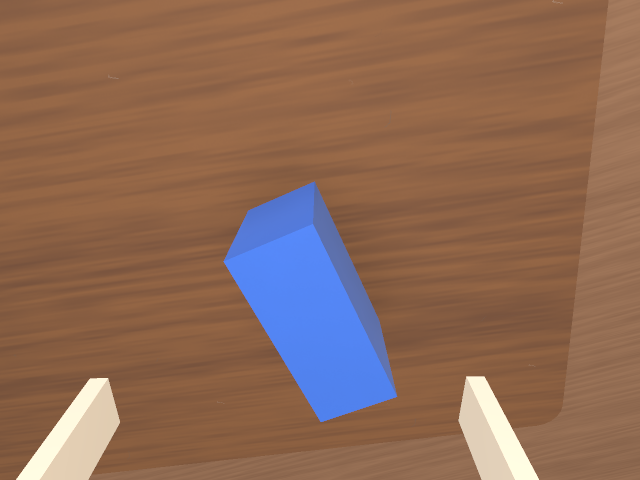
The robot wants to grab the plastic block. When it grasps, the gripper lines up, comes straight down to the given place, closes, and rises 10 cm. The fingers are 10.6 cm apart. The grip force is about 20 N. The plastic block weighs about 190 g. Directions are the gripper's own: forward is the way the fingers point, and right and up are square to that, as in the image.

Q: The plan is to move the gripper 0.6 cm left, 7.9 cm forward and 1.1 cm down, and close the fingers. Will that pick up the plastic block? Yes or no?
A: Yes
